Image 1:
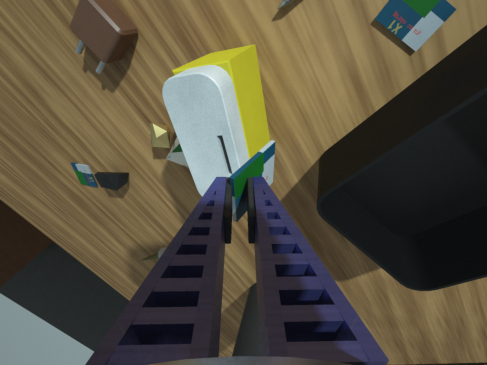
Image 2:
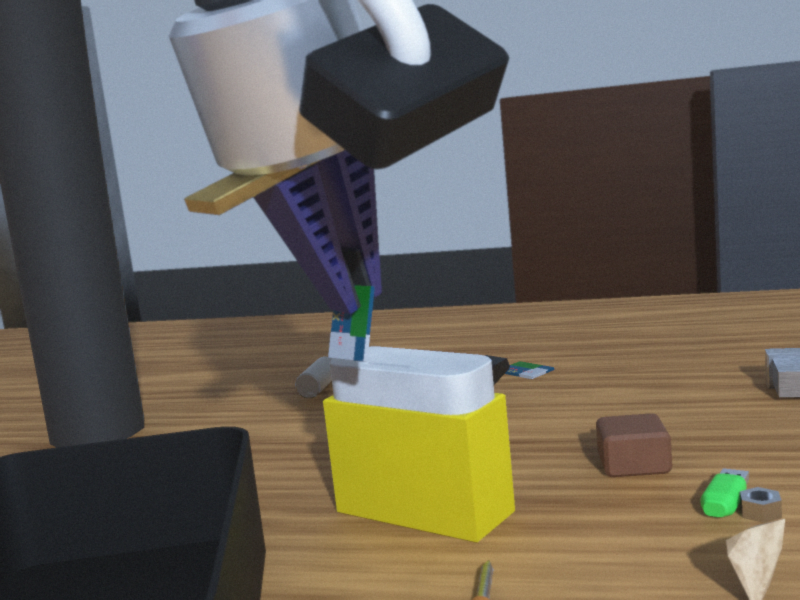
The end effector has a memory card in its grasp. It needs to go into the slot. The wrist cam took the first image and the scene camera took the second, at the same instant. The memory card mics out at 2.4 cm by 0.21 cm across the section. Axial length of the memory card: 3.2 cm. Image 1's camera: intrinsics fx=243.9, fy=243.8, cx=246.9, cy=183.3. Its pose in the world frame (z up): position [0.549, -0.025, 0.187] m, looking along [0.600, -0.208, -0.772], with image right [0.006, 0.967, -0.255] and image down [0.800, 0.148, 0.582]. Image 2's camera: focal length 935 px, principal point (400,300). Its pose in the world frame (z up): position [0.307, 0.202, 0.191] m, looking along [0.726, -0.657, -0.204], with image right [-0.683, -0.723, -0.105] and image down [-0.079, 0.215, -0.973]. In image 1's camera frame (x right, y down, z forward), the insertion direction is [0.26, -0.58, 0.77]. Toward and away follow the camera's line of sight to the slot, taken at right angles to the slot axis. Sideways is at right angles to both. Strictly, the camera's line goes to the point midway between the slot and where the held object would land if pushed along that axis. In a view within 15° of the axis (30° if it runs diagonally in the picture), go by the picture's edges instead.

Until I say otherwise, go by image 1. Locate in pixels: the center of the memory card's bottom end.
(272,162)

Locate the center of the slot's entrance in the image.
(225,156)

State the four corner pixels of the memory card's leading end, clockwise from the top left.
(271,139), (275,140), (273,182), (269,180)

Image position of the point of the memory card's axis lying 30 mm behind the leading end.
(236,198)

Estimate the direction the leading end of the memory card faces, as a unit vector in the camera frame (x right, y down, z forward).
[0.55, -0.55, 0.63]

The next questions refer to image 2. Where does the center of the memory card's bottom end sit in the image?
(347,359)

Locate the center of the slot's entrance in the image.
(387,364)

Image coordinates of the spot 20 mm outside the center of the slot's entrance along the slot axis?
(382,322)

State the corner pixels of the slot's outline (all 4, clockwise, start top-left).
(363,363), (367,361), (411,366), (407,367)

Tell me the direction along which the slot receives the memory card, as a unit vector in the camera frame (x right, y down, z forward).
[0.10, 0.97, 0.20]

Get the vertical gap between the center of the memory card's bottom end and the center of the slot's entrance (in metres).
0.0108 m

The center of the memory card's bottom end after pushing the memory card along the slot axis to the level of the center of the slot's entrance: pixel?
(350,383)

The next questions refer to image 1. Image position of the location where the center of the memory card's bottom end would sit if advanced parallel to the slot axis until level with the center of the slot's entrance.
(276,151)

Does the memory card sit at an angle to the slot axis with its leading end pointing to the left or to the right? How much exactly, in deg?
right, 15.8°

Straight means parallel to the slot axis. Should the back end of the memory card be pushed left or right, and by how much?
Right, 15.8°

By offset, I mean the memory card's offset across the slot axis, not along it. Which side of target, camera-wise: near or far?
Near.

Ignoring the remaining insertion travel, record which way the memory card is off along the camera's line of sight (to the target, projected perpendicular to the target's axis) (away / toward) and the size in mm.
Toward, 17.5 mm

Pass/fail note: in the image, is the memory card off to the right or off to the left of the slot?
Off to the right

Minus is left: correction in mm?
-23.1 mm

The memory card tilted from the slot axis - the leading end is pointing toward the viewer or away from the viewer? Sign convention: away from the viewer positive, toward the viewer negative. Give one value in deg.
-10.5

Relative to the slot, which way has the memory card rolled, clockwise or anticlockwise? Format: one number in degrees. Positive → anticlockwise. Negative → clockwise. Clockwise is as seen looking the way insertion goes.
-12.0

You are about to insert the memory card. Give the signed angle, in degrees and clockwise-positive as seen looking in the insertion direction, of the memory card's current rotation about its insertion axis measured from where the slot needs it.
+12.0°

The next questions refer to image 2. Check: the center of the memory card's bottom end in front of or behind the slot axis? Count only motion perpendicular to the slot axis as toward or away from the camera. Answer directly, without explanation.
in front

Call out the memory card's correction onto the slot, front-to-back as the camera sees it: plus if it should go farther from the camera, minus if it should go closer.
+23.3 mm
